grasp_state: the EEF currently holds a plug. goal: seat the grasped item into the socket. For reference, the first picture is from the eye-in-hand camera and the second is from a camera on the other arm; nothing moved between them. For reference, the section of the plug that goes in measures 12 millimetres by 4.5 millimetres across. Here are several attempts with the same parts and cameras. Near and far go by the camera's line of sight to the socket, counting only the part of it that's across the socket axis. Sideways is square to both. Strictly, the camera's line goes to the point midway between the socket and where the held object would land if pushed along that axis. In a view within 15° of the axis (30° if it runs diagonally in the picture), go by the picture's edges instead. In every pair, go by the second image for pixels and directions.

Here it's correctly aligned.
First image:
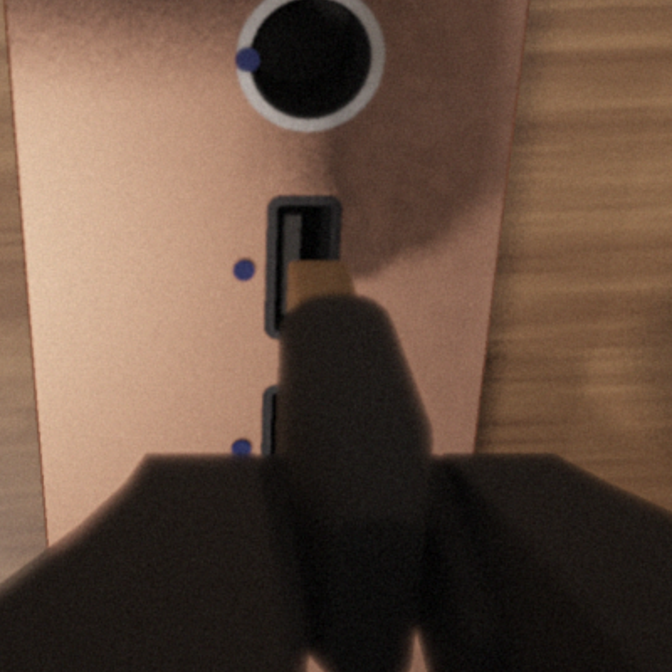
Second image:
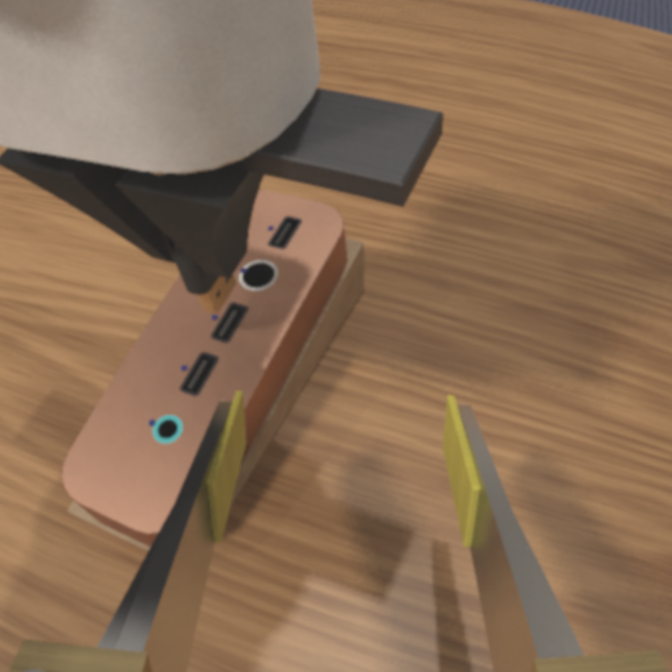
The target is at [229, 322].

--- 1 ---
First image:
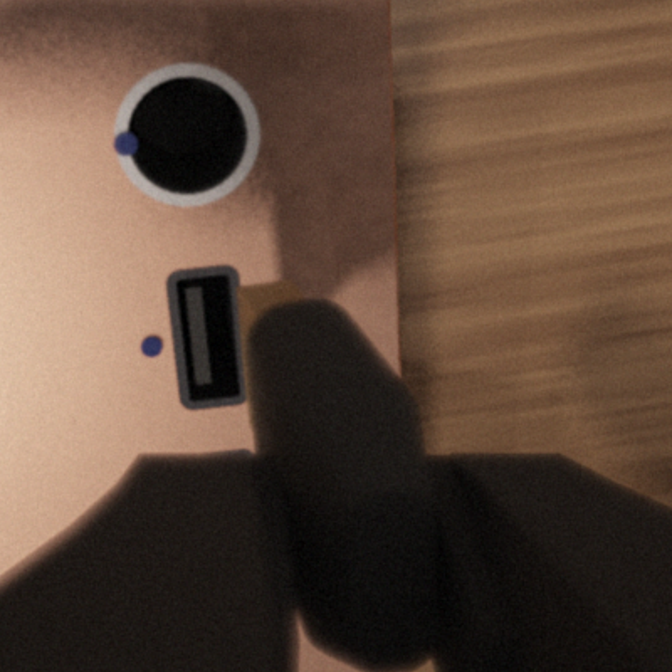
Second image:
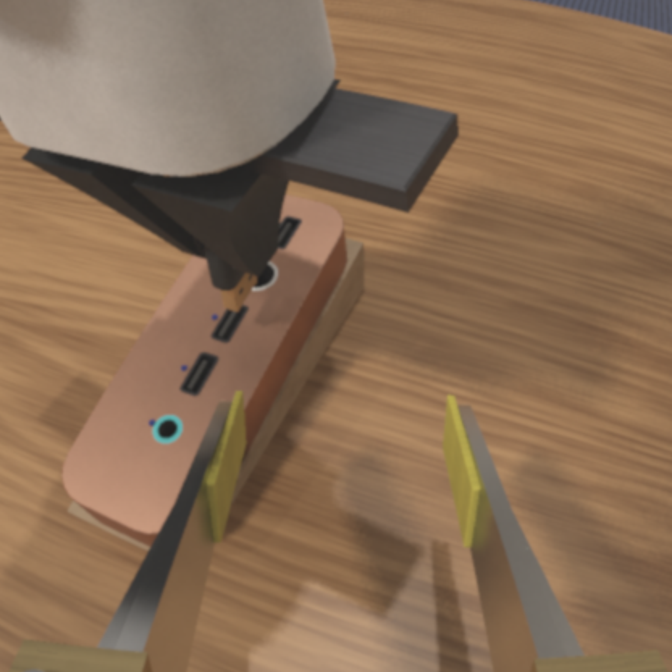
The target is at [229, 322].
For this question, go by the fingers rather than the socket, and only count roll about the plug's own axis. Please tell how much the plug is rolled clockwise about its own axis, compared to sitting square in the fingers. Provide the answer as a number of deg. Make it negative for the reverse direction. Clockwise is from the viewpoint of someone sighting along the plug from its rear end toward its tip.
-6
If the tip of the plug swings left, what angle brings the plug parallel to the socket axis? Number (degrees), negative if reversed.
-5
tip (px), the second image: [240, 294]

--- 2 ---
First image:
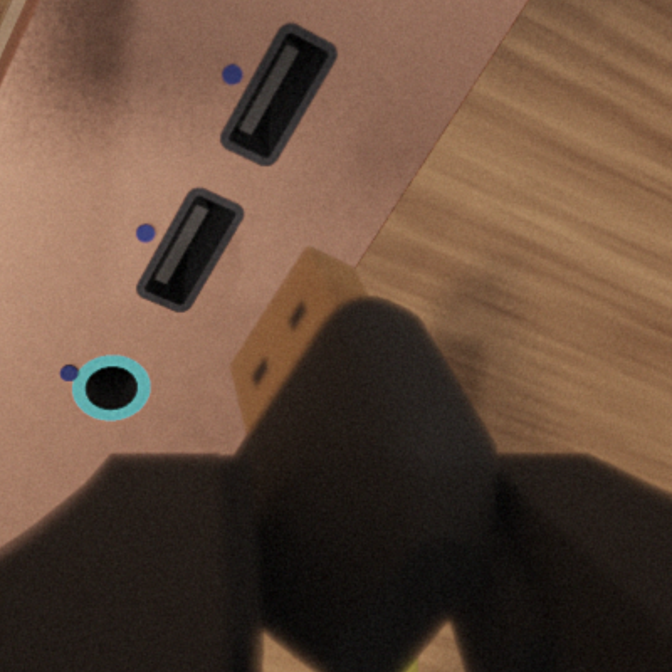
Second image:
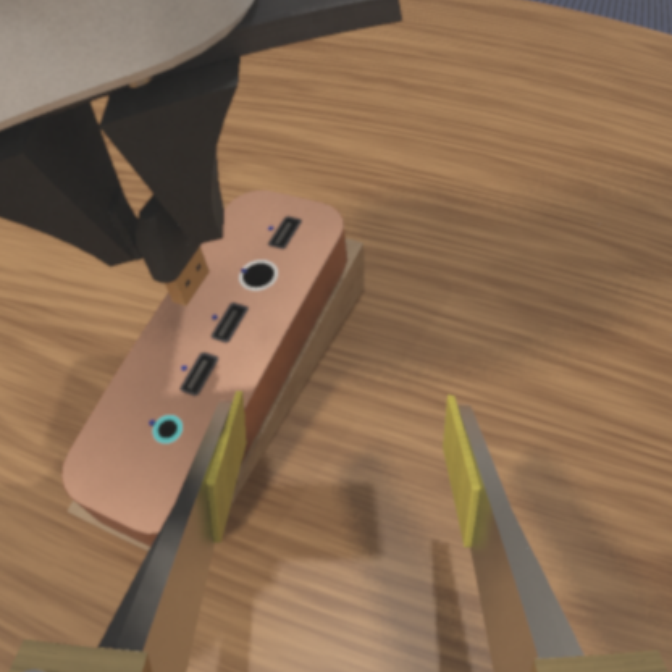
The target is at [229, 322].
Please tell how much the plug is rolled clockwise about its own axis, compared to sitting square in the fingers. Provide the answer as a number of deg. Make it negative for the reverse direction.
29
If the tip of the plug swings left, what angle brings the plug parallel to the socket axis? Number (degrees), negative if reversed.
0
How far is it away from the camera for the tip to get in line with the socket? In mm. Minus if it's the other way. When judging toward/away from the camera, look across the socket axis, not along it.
7.0
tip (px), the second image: [191, 286]
